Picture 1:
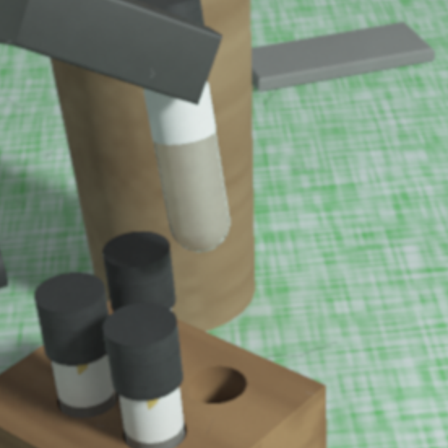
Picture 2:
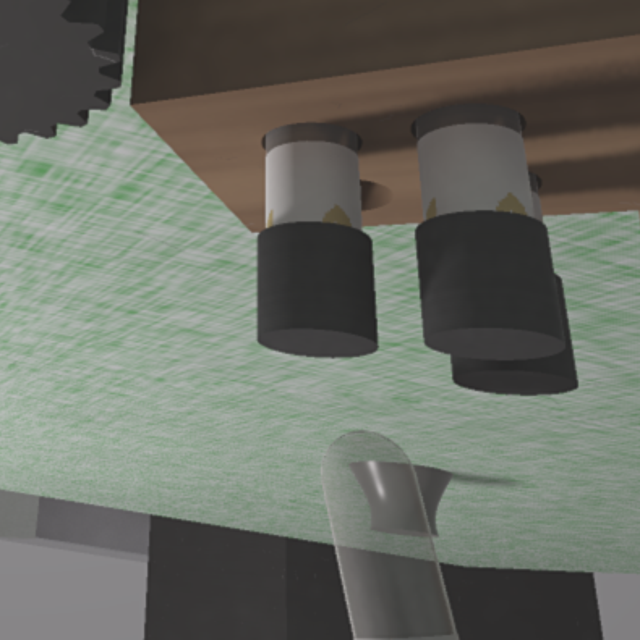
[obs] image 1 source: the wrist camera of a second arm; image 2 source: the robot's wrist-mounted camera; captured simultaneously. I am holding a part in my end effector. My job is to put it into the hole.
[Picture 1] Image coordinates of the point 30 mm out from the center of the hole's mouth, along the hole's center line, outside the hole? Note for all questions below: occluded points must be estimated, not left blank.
[201, 220]

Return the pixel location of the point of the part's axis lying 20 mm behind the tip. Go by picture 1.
[180, 116]

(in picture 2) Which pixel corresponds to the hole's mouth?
[346, 195]

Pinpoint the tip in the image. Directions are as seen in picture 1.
[204, 249]

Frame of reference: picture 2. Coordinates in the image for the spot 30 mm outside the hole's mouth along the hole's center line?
[360, 483]

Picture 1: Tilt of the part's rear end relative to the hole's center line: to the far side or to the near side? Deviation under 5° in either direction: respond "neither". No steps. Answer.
far side

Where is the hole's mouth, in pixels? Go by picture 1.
[216, 384]

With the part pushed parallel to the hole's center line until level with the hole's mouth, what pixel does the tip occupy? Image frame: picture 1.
[216, 384]

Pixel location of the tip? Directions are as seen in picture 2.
[357, 431]

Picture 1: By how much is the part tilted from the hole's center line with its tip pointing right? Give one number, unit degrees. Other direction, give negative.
4

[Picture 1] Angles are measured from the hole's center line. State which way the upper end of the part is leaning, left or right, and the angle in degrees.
Left, 4 degrees

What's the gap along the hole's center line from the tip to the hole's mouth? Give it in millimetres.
25 mm

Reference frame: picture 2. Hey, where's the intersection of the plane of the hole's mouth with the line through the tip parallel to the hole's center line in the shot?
[346, 195]

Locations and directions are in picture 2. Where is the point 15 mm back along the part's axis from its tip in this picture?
[397, 604]

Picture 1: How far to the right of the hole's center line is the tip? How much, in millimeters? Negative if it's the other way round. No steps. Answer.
0

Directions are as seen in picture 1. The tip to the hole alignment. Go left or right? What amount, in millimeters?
0 mm

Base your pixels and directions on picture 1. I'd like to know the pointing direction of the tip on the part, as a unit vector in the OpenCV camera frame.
[0.14, 0.87, 0.48]
